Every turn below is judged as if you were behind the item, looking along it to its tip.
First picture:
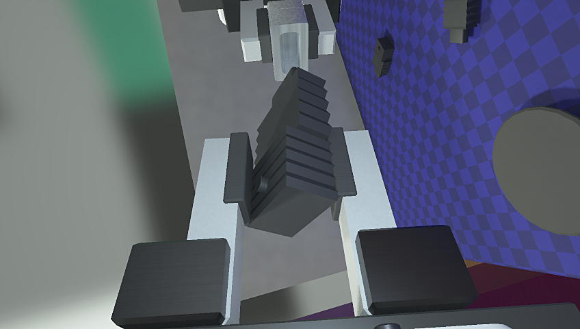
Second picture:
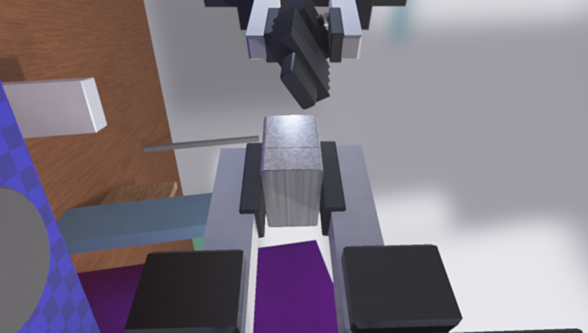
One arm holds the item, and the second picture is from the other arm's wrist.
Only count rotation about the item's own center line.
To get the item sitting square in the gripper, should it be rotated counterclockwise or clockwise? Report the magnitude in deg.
counterclockwise, 30.6°
